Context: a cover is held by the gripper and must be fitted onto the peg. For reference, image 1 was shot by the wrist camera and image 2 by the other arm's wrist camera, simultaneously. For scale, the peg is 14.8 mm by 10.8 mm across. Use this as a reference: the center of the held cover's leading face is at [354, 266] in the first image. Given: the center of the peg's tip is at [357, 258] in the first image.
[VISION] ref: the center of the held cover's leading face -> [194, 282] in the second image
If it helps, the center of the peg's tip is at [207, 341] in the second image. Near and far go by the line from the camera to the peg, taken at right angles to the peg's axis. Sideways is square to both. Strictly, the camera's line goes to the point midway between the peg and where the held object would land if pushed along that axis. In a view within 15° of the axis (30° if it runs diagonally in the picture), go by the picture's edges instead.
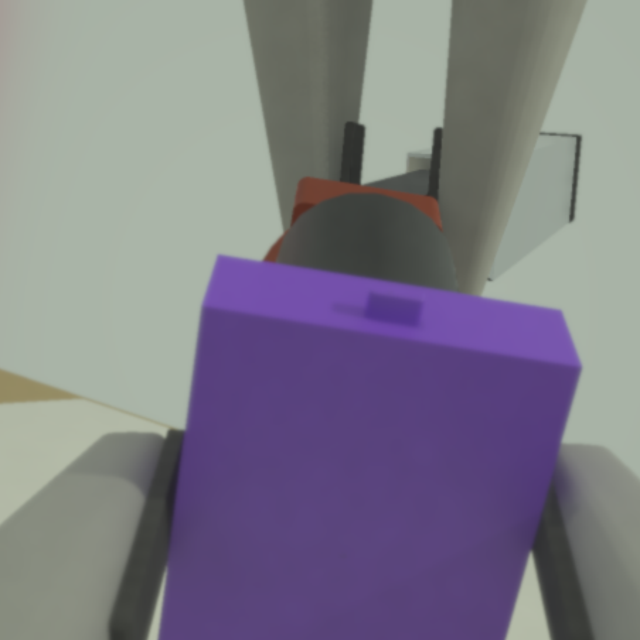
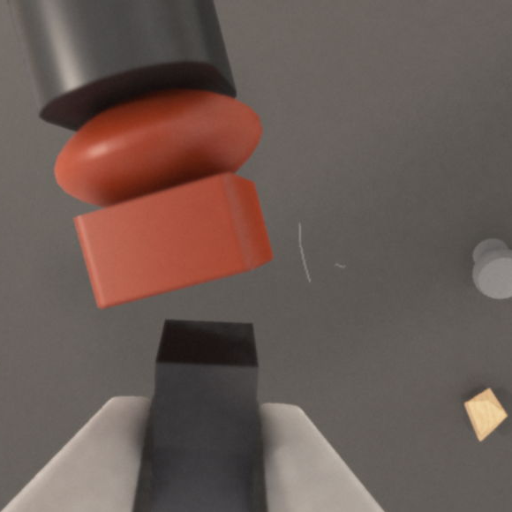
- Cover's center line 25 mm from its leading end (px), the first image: [351, 360]
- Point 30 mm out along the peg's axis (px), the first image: [267, 297]
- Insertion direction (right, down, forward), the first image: [0.34, -0.17, 0.92]
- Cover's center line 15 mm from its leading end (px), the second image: [158, 149]
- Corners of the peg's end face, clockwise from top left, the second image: [165, 319], [252, 323], [258, 367], [155, 362]
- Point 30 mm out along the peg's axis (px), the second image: [220, 62]
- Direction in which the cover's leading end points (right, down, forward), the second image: [0.26, 0.96, 0.07]
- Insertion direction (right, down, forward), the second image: [-0.03, 0.95, 0.31]
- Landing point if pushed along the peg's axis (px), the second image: [191, 340]
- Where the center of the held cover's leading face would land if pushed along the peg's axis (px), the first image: [371, 259]

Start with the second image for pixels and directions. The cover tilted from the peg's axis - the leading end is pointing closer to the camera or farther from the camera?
Closer

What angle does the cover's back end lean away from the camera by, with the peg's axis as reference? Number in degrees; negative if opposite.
13

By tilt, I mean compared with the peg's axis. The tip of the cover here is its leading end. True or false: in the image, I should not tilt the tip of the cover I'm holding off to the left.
False

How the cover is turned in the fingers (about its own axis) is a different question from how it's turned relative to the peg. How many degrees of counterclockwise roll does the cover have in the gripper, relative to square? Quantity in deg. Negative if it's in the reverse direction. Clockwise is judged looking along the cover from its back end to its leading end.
-9

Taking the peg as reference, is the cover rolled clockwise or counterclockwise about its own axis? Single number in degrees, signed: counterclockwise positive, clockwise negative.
-9

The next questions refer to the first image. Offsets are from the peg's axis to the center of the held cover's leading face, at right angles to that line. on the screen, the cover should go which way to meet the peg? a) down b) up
b

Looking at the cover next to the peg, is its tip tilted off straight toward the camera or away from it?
Its tip is tilted off away from the camera.
